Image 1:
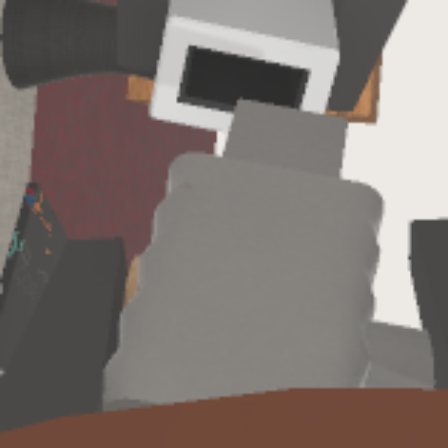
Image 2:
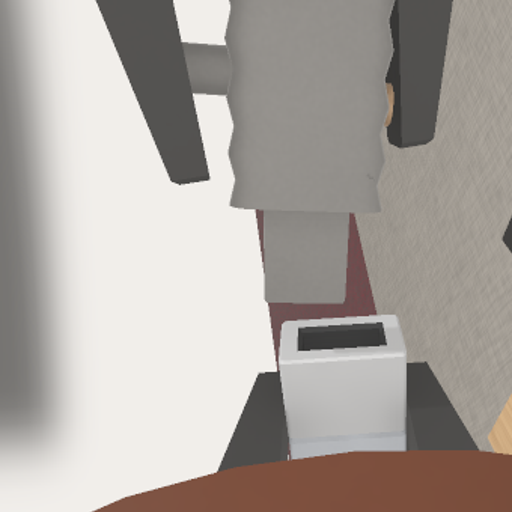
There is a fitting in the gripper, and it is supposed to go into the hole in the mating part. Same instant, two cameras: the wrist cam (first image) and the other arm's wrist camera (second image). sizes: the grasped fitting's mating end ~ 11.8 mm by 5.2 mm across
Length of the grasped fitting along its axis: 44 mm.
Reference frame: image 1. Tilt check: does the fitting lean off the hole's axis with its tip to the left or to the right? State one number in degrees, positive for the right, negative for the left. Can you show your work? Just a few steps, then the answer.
Tip at (290, 127)
30 mm back along its center line: (248, 329)
If it were straight, that would be at (296, 295)
The difference has a component of 48.3 px to the left
At about 11.76 px/mm, that's 48.3 / 11.76 = 4.1 mm
Its tail end leans asin(4.1 / 30) = 8° that way, so its tip points to the right
=> 8
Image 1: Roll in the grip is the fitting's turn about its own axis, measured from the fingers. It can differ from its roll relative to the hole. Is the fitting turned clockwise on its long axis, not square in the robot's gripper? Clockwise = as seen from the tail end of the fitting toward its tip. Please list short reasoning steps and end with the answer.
Across its tip, its midline runs from (238, 117) to (341, 137)
Square in the fingers, that would run from (238, 124) to (342, 129)
So it's rolled about 10° clockwise
=> Yes
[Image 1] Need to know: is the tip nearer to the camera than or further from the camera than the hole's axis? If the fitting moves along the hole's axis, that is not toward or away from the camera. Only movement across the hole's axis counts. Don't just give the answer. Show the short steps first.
Image 1: tip at (290, 127), hole at (243, 86)
Image 2: tip at (303, 297), hole at (341, 336)
Let g be the gap along the axis, d the offset away from image 1's camera, and s the offset to the right in image 1
s ≈ 5.1 mm
In image 1 it looks 4.1 mm out along the axis: 0.44 g + 0.9 d - 0.04 s = 4.1
In image 2 it looks 6.1 mm out along the axis: 0.86 g + 0.5 d - 0.12 s = 6.1
Solving: g = 7.0 mm, d = 1.4 mm
=> Further
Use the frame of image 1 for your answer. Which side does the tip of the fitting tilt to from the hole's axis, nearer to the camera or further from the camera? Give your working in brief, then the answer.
If it were straight, the fitting would be seen about 28° from end-on
It's seen about 36° from end-on
Its tail end leans 36 - 28 = 8° further from the camera, so its tip points nearer to the camera
=> Nearer
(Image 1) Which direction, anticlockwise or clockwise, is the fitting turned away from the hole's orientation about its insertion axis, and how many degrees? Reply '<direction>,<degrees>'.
anticlockwise,5
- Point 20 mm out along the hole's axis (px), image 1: (239, 177)
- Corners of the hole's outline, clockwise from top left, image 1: (193, 51), (303, 74), (291, 119), (183, 98)
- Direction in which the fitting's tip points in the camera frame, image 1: [0.12, -0.63, 0.77]
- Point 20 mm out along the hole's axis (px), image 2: (333, 212)
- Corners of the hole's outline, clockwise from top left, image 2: (302, 329), (378, 324), (382, 343), (301, 348)
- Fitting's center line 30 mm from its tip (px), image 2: (308, 78)
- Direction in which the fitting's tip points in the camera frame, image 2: [-0.06, 0.91, 0.40]
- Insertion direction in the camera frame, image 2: [0.03, 0.83, 0.55]
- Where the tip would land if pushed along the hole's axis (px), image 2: (307, 337)
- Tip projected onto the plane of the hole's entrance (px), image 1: (289, 97)
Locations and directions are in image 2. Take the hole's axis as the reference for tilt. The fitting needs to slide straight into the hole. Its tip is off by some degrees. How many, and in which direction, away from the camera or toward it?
9 degrees, toward the camera.
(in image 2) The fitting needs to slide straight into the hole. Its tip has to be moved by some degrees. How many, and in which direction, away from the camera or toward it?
9 degrees, away from the camera.
